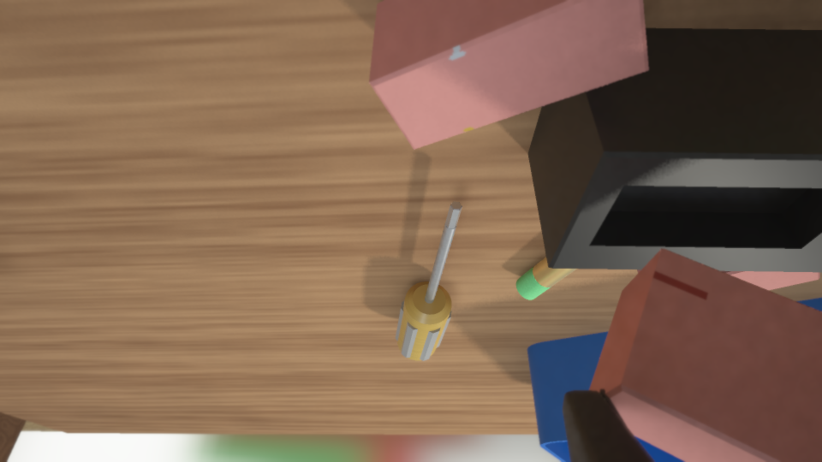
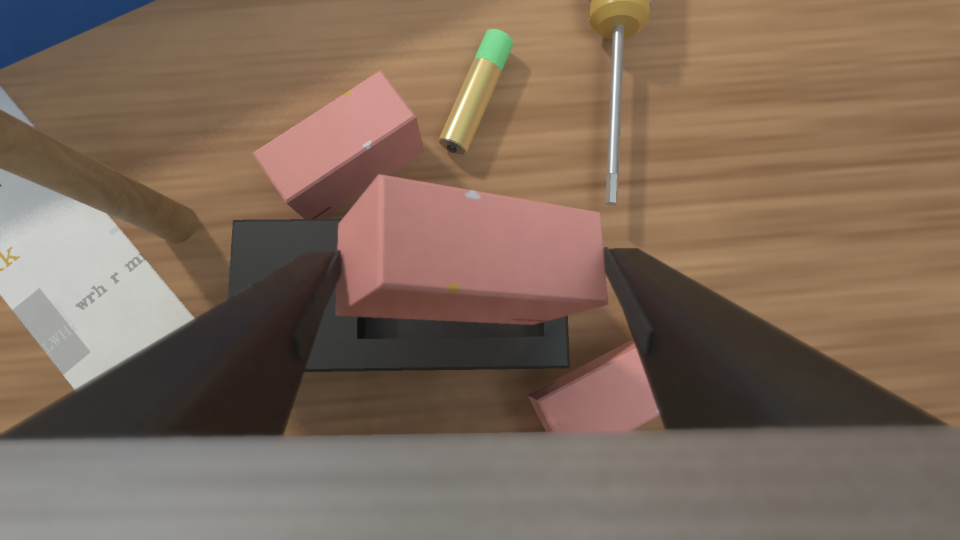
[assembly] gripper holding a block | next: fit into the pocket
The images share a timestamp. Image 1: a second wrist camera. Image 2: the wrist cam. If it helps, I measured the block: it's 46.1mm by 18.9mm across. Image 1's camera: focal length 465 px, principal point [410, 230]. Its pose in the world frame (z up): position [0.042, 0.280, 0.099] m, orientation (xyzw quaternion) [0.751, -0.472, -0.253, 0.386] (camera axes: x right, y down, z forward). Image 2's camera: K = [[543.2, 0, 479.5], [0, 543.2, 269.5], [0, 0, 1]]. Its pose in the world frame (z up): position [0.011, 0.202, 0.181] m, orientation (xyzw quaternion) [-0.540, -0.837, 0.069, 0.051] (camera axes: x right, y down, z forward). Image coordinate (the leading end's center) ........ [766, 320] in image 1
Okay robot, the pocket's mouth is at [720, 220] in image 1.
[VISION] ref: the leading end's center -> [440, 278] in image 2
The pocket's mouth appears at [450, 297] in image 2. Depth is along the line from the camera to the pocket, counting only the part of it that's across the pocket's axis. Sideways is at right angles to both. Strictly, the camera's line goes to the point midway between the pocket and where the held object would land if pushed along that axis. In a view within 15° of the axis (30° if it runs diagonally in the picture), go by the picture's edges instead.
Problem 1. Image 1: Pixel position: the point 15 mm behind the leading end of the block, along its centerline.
[754, 395]
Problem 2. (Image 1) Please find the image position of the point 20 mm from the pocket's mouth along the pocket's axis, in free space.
[760, 307]
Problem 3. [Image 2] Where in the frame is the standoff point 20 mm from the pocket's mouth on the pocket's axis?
[446, 286]
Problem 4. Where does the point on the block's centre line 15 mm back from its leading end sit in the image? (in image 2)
[471, 262]
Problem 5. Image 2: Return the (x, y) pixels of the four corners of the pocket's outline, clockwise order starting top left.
[358, 258], [541, 256], [544, 336], [356, 339]
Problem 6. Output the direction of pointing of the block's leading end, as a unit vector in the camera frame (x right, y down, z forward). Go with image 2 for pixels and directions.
[-0.47, 0.23, 0.85]
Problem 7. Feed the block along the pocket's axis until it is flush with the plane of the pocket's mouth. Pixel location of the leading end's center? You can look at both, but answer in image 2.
[445, 291]
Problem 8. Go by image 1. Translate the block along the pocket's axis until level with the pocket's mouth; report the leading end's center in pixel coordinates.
[722, 224]
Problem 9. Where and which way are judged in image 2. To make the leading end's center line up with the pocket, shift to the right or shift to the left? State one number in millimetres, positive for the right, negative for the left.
1
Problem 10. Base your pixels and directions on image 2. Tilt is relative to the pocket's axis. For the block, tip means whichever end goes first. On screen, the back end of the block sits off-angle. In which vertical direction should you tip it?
Down
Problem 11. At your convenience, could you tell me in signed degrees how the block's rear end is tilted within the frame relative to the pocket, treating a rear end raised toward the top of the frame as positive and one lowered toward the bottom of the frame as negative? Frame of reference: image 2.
+5°
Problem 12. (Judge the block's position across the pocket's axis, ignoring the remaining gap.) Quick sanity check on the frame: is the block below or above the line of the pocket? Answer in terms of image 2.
Above
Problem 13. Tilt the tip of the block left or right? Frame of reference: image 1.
Left
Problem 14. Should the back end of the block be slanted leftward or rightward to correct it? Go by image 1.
It should be slanted rightward.
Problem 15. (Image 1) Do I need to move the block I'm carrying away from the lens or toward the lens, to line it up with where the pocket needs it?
I need to move it toward the lens.
